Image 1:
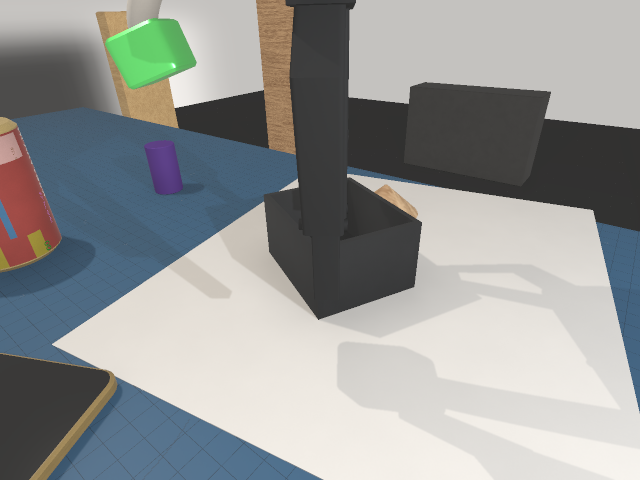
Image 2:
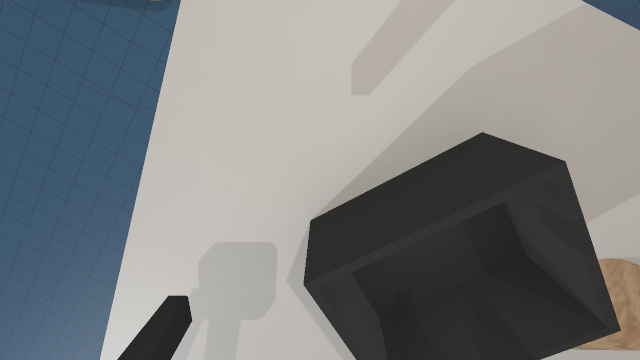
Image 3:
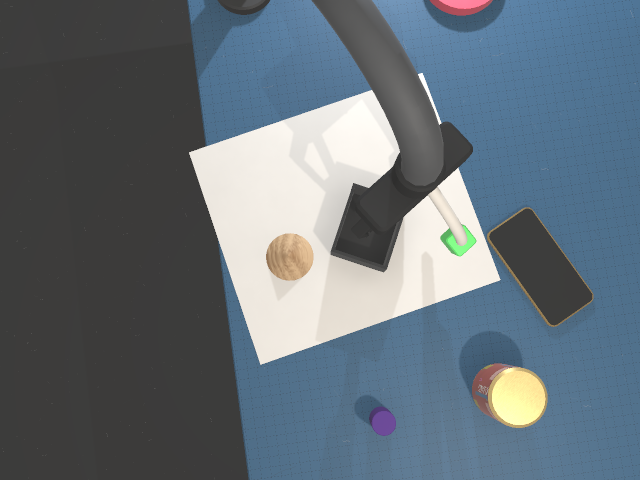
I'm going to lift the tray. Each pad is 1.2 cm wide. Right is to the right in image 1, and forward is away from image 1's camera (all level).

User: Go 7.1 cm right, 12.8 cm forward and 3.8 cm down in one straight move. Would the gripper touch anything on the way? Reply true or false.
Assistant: true
